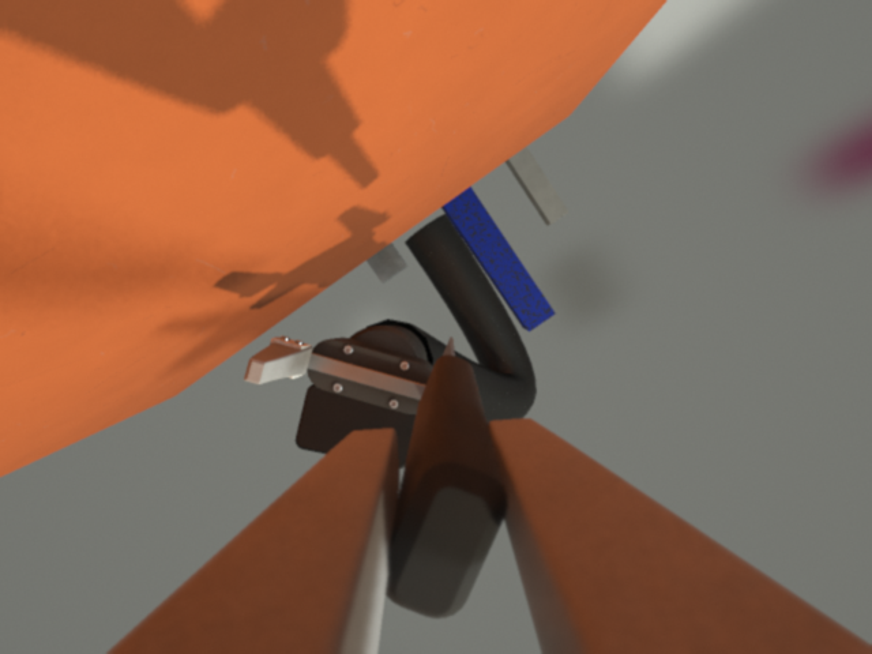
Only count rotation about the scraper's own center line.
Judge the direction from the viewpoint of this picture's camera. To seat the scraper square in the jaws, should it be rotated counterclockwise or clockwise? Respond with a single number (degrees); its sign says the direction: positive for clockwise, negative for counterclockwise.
-26.2
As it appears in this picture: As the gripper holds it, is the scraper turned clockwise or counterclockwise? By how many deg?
Clockwise, 26.2°
